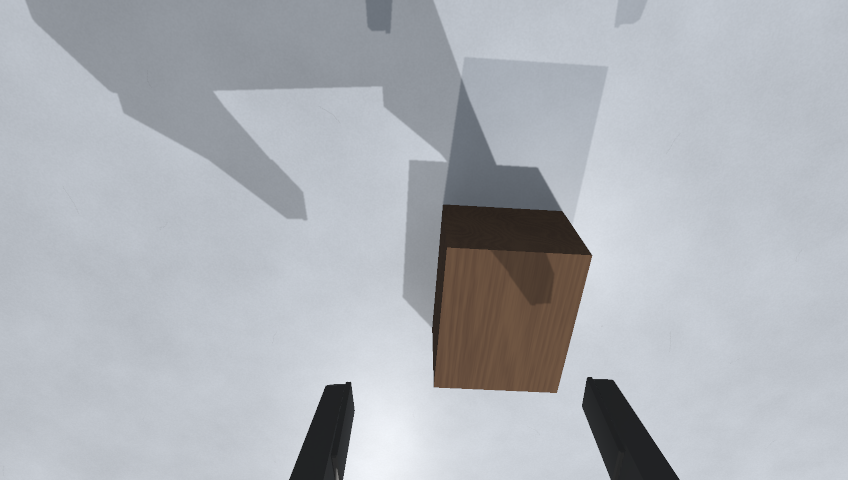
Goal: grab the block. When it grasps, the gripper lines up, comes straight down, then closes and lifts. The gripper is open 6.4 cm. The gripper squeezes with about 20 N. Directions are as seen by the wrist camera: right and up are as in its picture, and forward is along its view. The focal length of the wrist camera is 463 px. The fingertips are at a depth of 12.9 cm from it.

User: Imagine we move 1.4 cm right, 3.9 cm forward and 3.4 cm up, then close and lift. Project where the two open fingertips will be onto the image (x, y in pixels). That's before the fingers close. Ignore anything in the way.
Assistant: [407, 264] and [584, 260]

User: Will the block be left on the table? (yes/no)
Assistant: no
